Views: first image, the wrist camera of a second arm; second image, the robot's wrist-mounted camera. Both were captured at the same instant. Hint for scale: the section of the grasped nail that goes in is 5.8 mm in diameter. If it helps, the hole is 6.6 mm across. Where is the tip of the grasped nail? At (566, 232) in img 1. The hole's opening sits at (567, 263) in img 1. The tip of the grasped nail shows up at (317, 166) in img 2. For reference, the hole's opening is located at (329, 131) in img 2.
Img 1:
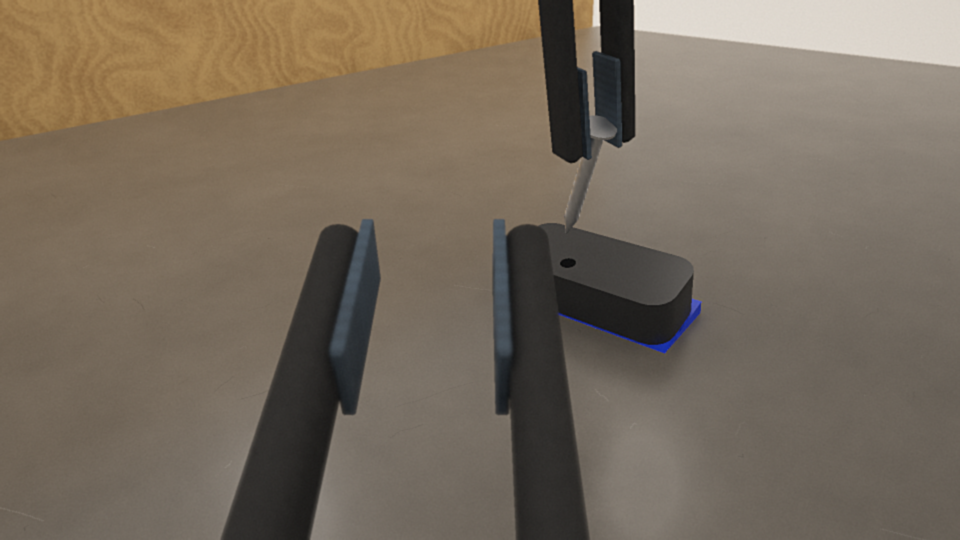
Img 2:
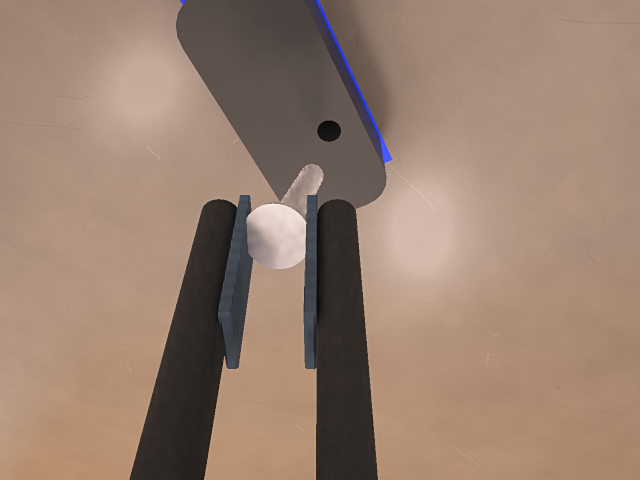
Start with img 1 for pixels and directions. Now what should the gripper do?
Swing the grasped nail's rear end 15 degrees left and 11 degrees away from the camera, pivoting on its tip. Shift the grasped nail 5.7 mm towards the camera. Then guide it straight in.
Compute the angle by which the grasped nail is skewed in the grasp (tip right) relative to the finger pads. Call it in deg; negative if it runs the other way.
-8
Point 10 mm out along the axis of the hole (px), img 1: (566, 242)
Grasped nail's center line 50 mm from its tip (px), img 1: (597, 130)
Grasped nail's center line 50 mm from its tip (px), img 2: (278, 233)
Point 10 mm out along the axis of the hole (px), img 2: (329, 149)
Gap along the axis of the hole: 11.0 mm
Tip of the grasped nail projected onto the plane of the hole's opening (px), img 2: (317, 146)
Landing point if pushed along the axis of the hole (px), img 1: (568, 254)
